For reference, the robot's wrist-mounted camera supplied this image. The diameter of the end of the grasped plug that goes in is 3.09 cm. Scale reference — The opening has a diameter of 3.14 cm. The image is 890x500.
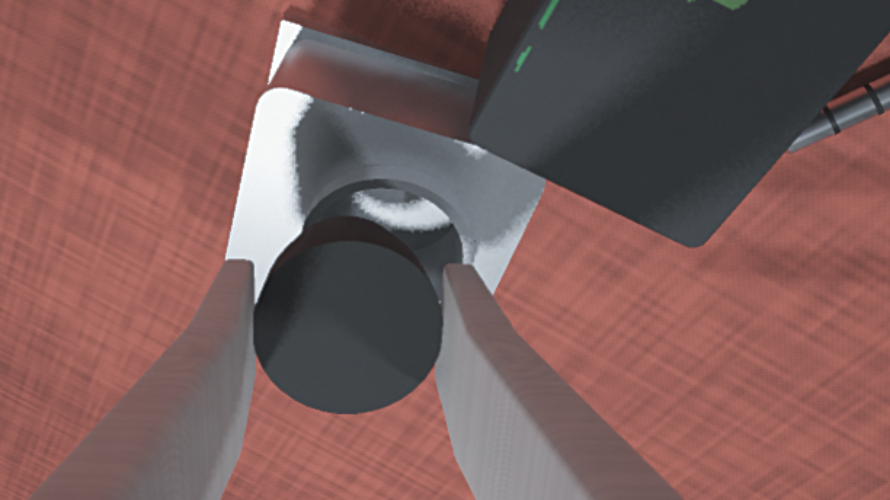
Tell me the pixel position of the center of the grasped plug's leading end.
(345, 276)
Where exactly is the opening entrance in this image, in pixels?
(385, 256)
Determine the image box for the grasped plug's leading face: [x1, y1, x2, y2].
[282, 216, 408, 332]
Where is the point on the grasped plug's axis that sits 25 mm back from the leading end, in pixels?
(347, 331)
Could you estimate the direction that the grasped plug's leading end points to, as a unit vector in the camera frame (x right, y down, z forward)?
[0.01, -0.38, 0.93]
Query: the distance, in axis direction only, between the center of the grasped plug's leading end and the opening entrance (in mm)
5.7 mm
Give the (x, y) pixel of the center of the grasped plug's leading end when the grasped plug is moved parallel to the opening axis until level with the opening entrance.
(349, 260)
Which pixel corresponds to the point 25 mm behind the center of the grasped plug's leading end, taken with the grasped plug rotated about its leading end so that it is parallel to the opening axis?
(326, 359)
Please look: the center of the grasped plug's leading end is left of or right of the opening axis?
Left
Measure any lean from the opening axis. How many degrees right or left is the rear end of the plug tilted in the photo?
6° right.
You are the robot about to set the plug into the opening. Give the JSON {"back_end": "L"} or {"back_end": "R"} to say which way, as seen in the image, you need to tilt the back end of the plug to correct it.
{"back_end": "L"}
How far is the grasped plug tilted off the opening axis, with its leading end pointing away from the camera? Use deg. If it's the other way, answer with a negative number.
15
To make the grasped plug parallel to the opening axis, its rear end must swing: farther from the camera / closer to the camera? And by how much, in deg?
Farther, 15°
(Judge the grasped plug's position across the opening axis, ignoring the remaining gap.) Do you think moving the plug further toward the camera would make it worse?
No
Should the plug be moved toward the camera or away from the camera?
toward the camera
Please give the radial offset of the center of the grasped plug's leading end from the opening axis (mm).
7.5 mm
